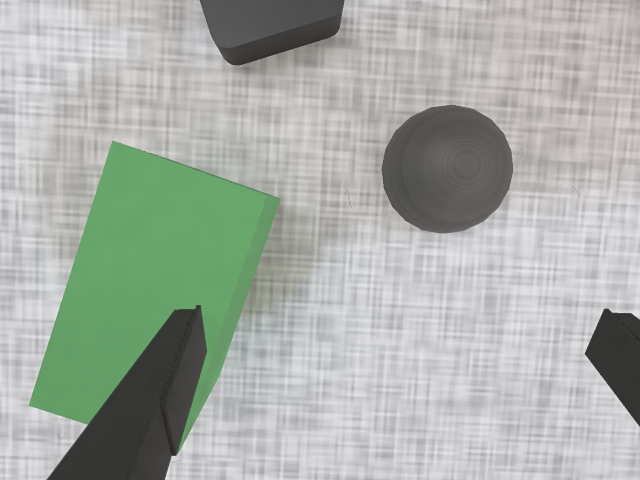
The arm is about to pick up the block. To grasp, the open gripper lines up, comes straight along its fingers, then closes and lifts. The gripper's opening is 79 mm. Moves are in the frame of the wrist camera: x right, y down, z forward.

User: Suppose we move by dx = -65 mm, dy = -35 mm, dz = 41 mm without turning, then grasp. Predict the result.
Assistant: It's held firmly, and lifts cleanly.

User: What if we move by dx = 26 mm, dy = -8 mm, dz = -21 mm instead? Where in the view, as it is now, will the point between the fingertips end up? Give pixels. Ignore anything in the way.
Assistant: (591, 308)

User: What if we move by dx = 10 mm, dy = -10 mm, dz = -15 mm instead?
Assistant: (479, 288)

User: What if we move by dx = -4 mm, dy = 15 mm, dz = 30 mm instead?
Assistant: (365, 362)

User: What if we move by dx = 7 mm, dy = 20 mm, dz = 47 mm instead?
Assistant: (395, 364)

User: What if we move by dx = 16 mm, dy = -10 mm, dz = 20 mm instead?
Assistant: (449, 271)
